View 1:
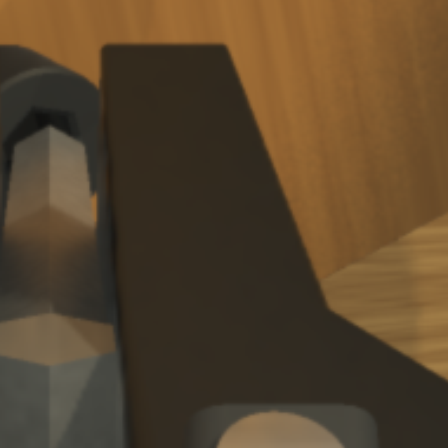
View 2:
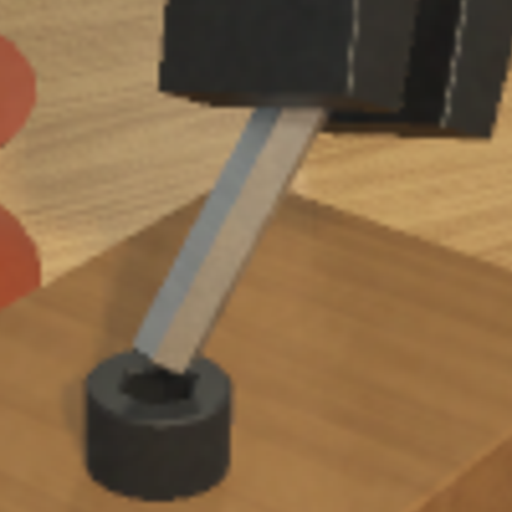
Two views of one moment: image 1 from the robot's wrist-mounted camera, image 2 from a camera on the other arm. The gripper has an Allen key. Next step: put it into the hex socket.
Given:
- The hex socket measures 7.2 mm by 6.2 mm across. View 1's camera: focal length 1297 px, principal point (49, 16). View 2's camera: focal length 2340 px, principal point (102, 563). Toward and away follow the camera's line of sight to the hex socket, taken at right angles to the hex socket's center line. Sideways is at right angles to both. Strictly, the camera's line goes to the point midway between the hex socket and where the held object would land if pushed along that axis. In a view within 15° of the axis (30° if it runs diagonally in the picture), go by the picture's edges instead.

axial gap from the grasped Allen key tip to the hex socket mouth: 2 mm
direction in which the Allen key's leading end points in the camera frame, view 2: [-0.44, 0.81, 0.38]
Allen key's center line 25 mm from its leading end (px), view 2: (284, 125)
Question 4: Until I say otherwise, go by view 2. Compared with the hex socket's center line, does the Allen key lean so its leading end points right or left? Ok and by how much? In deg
left, 26°
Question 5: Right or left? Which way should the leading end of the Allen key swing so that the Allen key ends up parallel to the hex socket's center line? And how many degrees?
right, 26°
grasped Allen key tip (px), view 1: (49, 163)
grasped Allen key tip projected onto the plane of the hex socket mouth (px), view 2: (161, 379)
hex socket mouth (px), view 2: (158, 383)
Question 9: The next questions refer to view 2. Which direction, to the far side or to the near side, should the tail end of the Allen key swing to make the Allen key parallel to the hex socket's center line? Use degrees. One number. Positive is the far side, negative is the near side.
-11
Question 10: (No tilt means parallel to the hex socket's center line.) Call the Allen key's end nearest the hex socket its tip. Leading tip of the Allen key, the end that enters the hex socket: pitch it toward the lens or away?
Away
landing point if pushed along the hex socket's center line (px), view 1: (37, 155)
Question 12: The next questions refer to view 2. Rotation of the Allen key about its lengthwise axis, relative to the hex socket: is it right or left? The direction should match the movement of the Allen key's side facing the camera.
left
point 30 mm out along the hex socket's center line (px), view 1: (256, 290)
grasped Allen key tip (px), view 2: (161, 359)
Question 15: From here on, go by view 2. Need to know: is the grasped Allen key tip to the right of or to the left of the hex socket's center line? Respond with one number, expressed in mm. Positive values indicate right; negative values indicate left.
0
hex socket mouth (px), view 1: (43, 151)
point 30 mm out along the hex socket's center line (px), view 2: (162, 88)
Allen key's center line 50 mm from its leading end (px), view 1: (49, 415)
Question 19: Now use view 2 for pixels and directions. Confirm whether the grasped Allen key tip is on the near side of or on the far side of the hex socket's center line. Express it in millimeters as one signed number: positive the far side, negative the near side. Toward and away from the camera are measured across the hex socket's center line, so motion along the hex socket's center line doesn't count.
1
